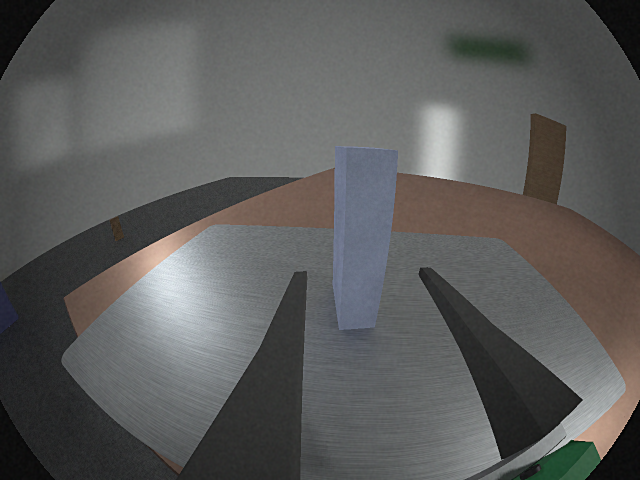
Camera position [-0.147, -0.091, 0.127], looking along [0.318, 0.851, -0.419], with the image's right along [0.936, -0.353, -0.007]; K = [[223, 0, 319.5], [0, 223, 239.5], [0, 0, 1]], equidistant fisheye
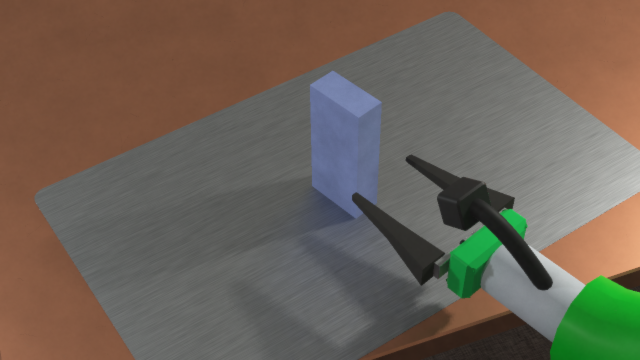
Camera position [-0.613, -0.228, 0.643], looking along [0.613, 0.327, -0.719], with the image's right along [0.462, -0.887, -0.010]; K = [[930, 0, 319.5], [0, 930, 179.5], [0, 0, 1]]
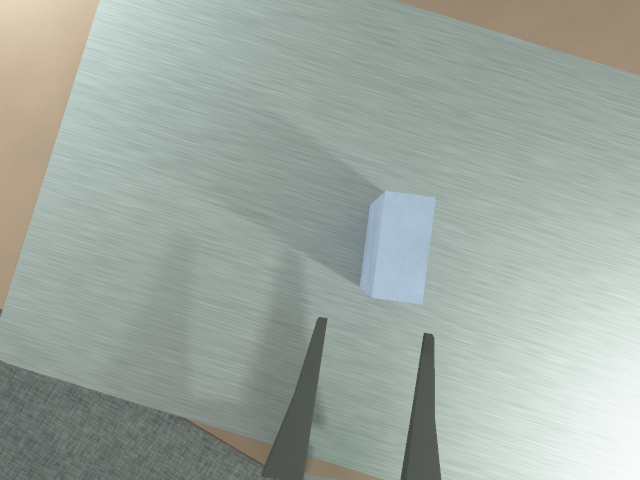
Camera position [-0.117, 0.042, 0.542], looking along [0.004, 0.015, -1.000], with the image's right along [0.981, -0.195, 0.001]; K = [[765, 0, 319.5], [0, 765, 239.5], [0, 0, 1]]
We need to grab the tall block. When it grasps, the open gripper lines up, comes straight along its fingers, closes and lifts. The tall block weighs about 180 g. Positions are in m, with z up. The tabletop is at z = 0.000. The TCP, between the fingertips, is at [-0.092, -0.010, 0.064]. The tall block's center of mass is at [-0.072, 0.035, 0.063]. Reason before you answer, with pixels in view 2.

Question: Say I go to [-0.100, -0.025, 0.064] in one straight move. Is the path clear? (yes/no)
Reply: Path of the gripper's tip: [381, 176] to [392, 188]
Height above the table: 0.064 m to 0.064 m
Nothing is in the way.
Answer: yes
